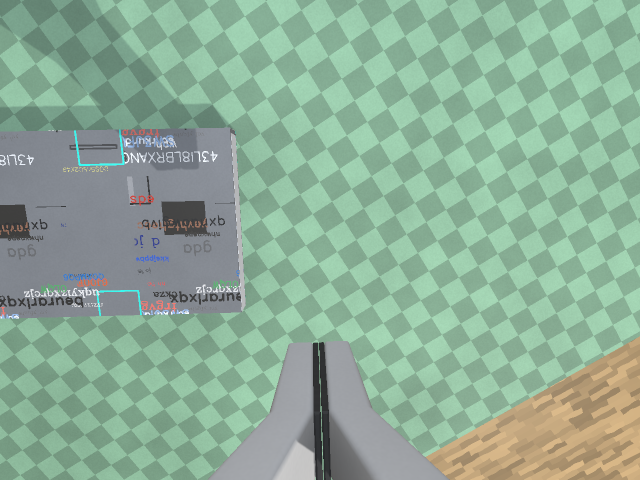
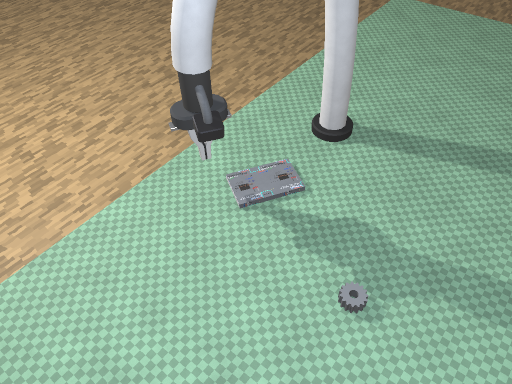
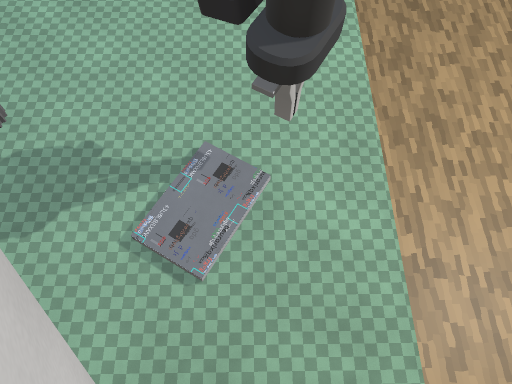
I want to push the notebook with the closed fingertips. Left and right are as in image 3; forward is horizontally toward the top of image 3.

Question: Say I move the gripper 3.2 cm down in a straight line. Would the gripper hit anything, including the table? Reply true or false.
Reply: false
